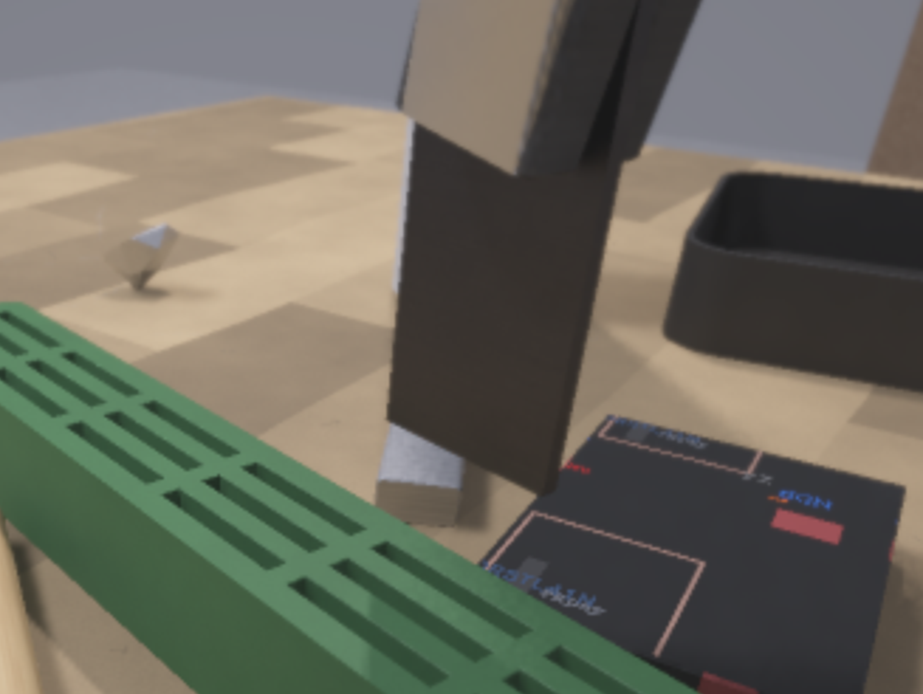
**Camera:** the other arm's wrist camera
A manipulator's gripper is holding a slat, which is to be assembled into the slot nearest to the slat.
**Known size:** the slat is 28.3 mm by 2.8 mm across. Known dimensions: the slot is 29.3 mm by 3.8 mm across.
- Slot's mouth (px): (447, 585)
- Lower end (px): (465, 454)
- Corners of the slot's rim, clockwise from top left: (370, 547), (387, 540), (534, 628), (516, 638)
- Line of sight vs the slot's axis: 57°
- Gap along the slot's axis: 21.8 mm
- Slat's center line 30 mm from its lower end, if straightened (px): (497, 230)
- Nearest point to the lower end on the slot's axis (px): (466, 454)
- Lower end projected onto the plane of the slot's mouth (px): (446, 586)
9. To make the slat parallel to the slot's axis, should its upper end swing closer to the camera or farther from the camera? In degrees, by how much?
0°
